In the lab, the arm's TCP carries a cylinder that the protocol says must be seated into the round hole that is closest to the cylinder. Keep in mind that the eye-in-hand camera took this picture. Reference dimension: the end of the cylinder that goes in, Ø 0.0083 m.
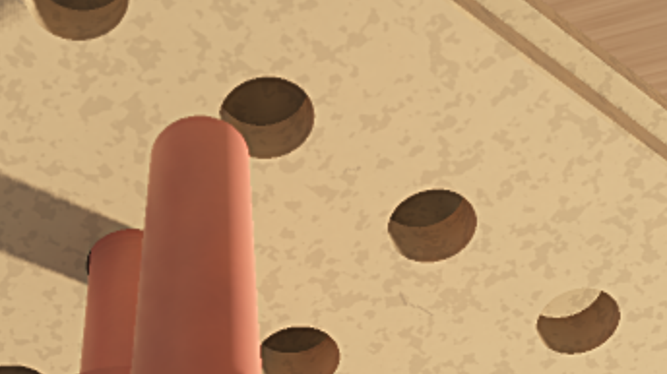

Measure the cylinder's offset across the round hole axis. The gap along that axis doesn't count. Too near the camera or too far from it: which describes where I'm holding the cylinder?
Too near the camera.

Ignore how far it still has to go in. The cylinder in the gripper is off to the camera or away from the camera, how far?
To the camera, 2.7 mm.

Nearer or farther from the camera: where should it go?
farther

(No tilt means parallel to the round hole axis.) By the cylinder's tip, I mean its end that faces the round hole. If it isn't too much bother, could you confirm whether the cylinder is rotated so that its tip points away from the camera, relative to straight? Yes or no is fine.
Yes

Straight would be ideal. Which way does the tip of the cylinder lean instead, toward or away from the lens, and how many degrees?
Away from the lens, 4°

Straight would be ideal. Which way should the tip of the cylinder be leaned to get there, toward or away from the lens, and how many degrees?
Toward the lens, 4°

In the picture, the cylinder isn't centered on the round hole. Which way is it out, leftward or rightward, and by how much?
Leftward, 6.1 mm

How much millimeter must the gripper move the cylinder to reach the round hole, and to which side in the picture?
6.1 mm to the right

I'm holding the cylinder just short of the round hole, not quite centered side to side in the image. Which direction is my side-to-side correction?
Rightward.
